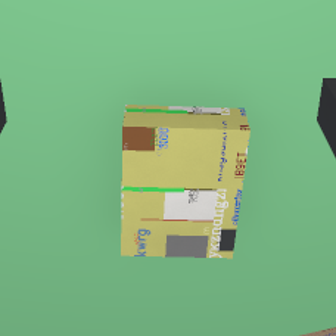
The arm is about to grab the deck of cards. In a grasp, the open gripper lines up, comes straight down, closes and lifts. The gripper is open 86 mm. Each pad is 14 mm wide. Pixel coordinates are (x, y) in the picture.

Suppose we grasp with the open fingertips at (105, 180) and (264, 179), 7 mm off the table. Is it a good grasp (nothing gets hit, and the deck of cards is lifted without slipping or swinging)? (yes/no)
yes
